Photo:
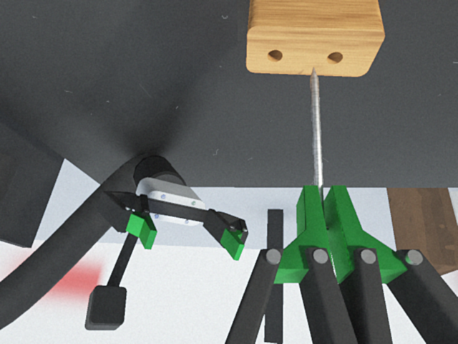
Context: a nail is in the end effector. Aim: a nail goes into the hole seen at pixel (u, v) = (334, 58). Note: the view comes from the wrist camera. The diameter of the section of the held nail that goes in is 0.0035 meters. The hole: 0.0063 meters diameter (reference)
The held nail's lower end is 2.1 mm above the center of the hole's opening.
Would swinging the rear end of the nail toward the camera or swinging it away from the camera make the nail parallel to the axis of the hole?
Toward

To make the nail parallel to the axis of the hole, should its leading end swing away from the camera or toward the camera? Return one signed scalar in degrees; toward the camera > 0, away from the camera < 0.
-26
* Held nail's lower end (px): (313, 67)

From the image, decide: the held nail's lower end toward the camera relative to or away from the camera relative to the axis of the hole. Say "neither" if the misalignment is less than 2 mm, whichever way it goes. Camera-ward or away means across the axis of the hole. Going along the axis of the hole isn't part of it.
neither

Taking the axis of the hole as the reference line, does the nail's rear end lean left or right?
Left
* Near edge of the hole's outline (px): (334, 52)
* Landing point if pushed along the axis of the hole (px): (313, 63)
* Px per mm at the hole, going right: 2.7
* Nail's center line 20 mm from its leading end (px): (315, 115)
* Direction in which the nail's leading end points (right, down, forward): [-0.04, -1.00, 0.03]
